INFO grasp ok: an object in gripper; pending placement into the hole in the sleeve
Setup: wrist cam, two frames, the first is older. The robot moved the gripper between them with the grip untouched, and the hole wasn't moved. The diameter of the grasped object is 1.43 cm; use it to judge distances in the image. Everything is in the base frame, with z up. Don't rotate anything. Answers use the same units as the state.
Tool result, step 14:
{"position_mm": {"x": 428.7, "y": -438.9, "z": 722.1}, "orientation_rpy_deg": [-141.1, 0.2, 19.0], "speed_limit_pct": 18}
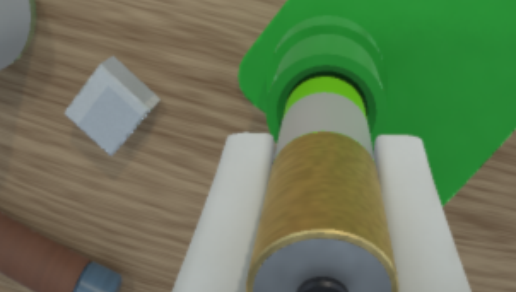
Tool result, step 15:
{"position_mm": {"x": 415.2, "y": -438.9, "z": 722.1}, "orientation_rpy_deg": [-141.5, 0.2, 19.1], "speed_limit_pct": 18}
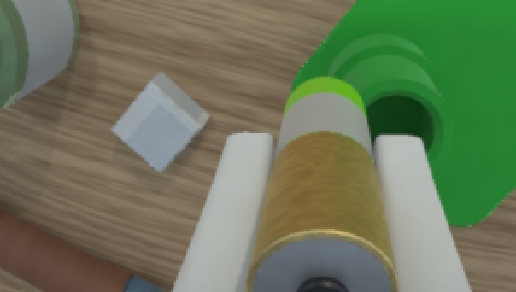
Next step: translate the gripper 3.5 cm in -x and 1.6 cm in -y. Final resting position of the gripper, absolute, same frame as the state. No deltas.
{"x": 380.2, "y": -454.9, "z": 722.1}
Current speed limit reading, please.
18%
